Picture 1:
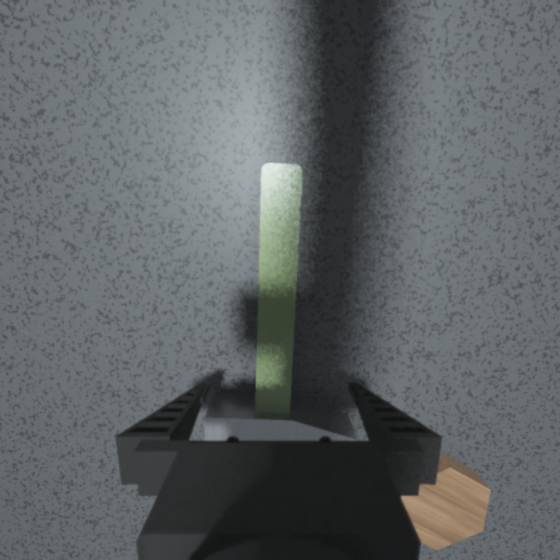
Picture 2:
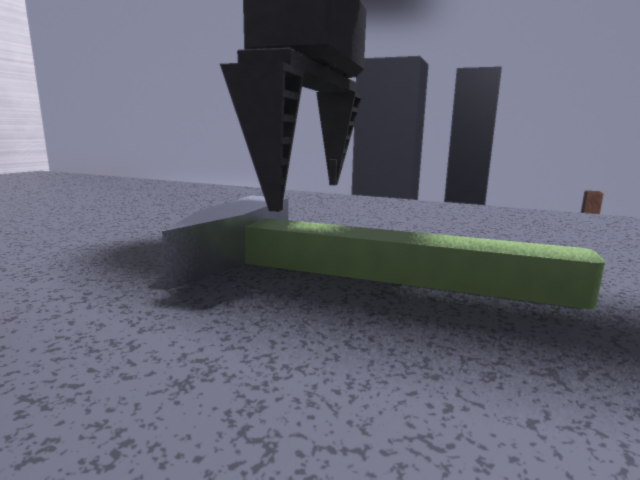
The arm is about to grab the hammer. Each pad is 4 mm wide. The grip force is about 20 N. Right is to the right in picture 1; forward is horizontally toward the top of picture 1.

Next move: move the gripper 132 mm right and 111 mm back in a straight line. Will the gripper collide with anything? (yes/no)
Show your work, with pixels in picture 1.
Path of the gripper's tip: [279, 385] to [475, 535]
Height above the table: 37 mm to 37 mm
Nothing is in the way.
Answer: no
